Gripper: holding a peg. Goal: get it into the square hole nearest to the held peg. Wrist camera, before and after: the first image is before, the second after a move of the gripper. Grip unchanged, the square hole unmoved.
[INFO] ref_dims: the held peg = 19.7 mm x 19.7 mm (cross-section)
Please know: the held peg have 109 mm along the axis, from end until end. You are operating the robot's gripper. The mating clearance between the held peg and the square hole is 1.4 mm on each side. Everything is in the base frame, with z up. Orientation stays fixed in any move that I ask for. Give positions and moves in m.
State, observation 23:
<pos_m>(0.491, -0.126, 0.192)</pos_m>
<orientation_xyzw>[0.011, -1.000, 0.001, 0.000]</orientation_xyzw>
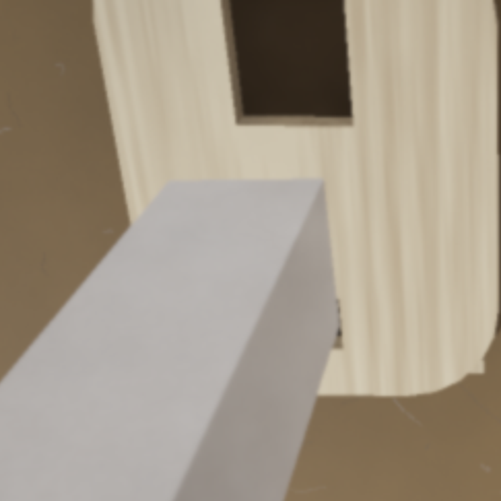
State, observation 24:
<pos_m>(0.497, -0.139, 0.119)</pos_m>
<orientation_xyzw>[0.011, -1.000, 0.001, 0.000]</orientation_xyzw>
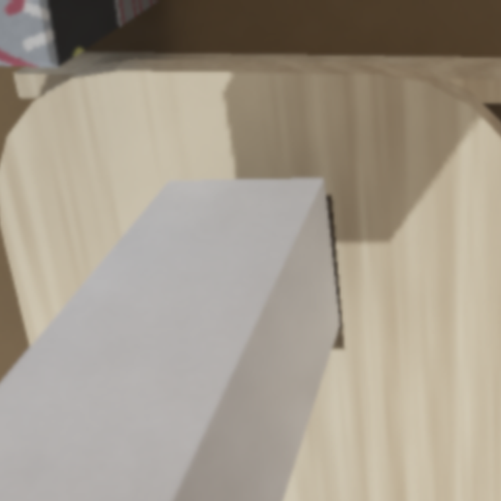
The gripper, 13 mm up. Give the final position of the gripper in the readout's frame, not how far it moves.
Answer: (0.497, -0.139, 0.132)

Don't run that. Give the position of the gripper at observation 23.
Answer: (0.491, -0.126, 0.192)
